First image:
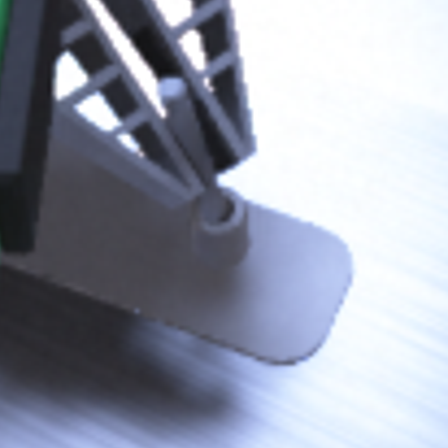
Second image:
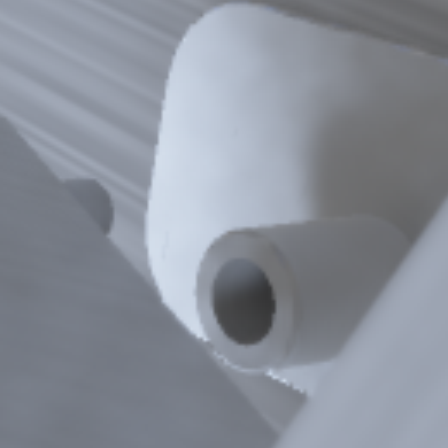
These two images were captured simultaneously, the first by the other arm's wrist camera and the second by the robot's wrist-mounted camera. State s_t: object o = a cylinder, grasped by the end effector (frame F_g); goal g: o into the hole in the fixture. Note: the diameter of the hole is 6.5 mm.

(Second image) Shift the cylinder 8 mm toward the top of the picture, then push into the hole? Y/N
No. That move goes the wrong way. Tilt the cylinder's back end 4 degrees toward the top of the picture and 8 degrees to the far side, pivoting on its tip. Shift the cylinder 8 mm toward the bottom of the picture. Then slide it straight in.
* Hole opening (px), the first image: [217, 208]
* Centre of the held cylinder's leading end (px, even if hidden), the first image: [215, 211]
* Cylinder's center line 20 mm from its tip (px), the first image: [191, 146]
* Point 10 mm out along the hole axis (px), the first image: [214, 181]
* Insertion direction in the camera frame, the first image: [0.02, 0.50, 0.87]
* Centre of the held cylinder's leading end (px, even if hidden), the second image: [92, 209]
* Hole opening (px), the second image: [242, 301]
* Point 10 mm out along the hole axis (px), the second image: [142, 316]
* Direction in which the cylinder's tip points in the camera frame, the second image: [0.71, -0.07, 0.70]
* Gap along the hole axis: 13 mm
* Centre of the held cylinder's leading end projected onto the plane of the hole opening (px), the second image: [224, 197]
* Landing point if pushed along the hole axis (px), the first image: [219, 246]
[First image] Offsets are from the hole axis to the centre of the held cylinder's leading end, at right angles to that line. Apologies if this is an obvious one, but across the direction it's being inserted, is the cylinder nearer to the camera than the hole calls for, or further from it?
nearer
